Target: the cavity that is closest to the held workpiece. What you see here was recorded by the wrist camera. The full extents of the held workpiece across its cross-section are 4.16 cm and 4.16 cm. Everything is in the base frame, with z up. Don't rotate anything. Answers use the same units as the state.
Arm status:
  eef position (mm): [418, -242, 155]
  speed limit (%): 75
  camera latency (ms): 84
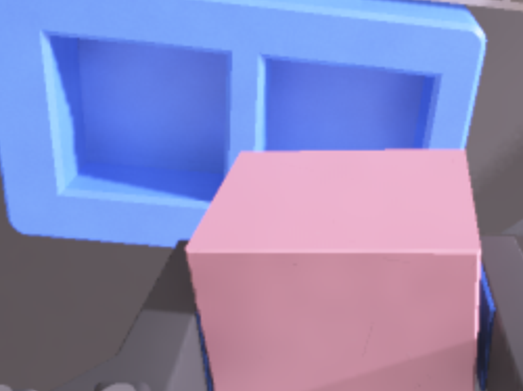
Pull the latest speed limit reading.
75%
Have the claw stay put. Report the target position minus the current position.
[0, 0, 0]
